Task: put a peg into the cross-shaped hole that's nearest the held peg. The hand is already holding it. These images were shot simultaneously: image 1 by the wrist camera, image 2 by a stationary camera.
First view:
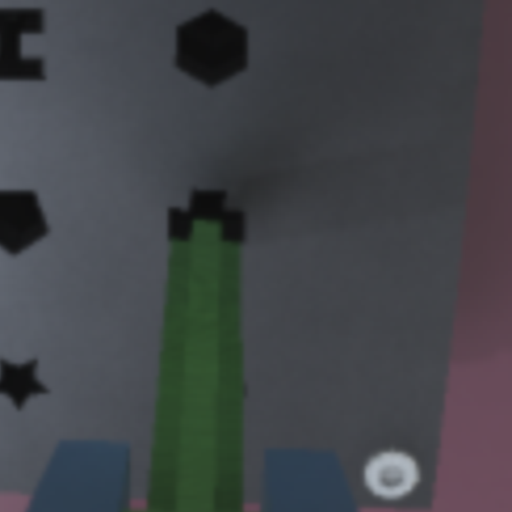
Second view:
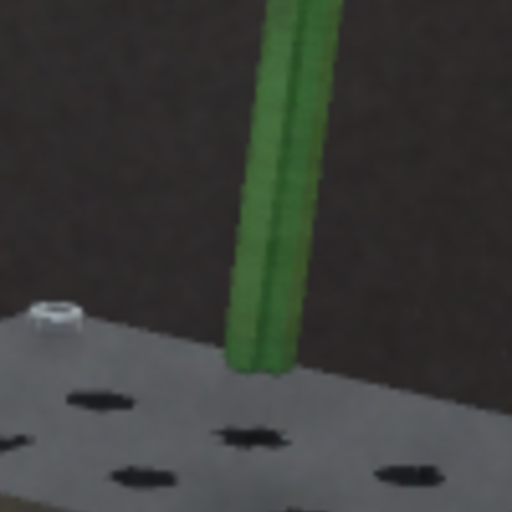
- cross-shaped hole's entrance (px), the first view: [206, 225]
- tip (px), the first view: [205, 251]
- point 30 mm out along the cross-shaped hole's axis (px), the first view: [199, 347]
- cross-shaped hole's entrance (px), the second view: [252, 438]
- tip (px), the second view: [257, 367]
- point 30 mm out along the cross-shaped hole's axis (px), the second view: [277, 165]
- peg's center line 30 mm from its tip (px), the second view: [292, 94]
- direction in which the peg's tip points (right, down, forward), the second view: [-0.06, 0.91, 0.41]
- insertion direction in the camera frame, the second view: [-0.03, 0.92, 0.40]
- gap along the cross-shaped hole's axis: 8 mm
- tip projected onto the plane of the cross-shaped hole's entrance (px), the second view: [251, 437]
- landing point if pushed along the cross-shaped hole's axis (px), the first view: [207, 224]

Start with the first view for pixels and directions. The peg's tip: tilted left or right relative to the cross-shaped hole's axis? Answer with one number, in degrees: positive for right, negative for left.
-1

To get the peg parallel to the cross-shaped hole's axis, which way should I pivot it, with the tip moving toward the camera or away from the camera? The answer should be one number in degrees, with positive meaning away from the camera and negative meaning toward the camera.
2

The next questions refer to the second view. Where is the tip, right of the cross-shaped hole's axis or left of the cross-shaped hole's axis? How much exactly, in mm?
0 mm

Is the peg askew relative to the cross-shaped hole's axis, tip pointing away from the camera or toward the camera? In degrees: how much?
away, 1°
